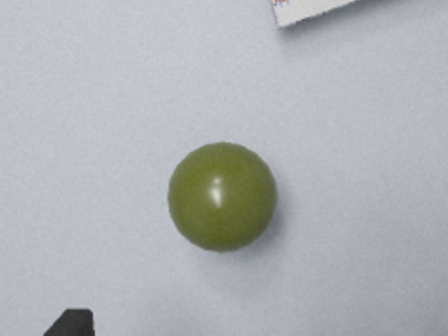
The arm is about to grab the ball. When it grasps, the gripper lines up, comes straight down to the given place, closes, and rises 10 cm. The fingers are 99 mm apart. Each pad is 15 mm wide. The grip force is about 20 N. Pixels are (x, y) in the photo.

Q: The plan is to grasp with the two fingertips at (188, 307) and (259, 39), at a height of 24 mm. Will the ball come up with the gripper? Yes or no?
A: Yes
